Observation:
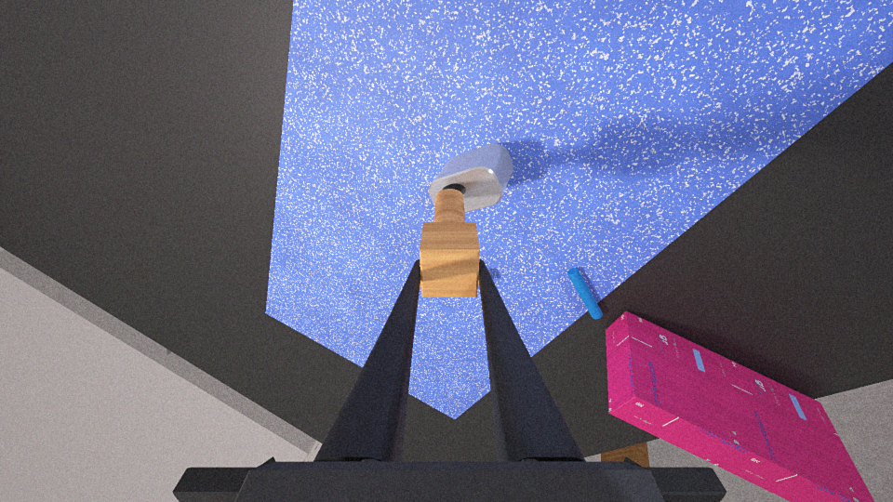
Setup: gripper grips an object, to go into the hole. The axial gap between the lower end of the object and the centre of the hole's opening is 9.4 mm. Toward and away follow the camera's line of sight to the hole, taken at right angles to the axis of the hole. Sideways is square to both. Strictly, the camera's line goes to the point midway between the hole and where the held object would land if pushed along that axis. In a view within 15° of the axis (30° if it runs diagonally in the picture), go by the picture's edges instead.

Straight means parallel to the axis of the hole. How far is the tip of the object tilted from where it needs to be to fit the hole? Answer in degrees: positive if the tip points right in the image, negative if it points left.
-12°

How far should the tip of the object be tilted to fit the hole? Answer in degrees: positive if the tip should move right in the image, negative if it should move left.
+12°

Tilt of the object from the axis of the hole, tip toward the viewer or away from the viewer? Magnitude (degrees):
away, 15°

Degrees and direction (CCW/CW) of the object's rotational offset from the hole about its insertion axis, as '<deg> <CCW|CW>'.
24 CW

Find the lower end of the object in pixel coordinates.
(449, 196)

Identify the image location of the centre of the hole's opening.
(453, 191)

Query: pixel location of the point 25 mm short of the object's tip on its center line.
(449, 210)

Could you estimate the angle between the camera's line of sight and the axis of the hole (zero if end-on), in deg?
33°

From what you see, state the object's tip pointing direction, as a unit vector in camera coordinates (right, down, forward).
[0.00, -0.50, 0.86]

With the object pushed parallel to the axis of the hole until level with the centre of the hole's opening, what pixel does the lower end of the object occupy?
(453, 190)
